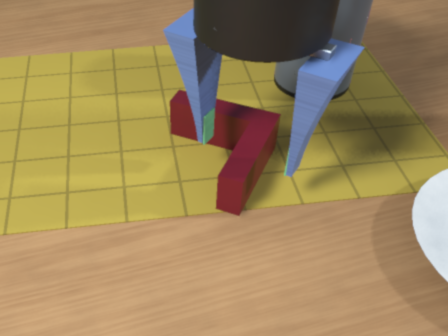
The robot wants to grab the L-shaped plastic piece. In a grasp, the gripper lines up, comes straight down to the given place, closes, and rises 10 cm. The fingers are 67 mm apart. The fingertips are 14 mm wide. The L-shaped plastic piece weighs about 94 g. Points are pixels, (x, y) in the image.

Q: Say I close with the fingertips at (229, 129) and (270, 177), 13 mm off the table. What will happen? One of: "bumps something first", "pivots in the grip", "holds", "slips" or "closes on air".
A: bumps something first
